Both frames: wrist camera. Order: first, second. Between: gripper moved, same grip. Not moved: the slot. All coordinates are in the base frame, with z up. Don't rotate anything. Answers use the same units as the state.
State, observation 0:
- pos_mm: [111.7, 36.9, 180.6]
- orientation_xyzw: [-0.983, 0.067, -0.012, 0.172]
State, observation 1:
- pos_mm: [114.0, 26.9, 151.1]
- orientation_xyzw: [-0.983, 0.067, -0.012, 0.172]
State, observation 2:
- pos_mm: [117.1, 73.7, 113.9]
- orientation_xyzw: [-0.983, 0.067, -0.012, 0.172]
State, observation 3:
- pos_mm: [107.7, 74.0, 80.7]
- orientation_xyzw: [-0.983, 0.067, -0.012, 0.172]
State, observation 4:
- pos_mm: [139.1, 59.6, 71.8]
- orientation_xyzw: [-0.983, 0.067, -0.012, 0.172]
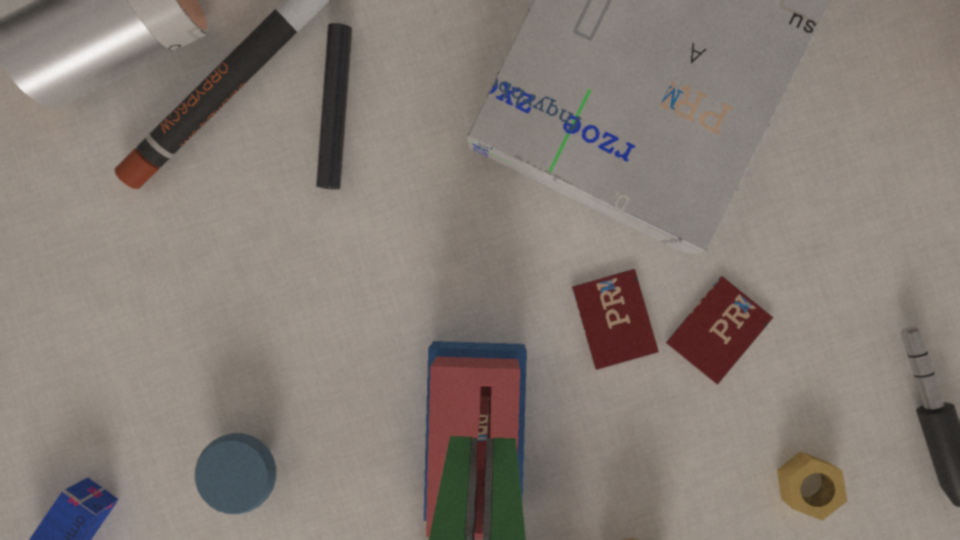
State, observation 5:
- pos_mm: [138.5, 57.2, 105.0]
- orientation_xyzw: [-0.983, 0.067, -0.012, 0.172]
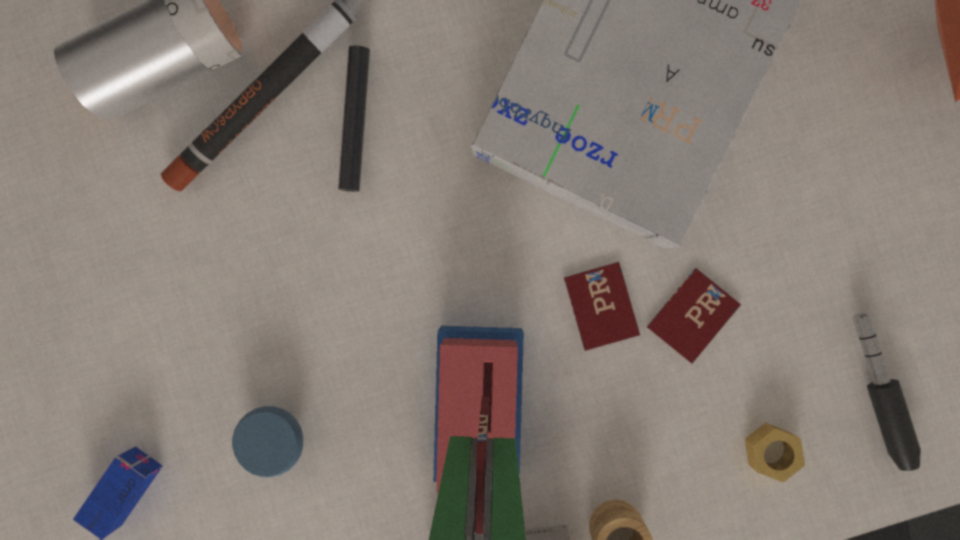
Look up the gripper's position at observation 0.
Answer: [111.7, 36.9, 180.6]
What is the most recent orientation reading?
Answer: [-0.983, 0.067, -0.012, 0.172]
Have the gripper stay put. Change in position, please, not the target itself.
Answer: [0.0, 0.0, 0.0]
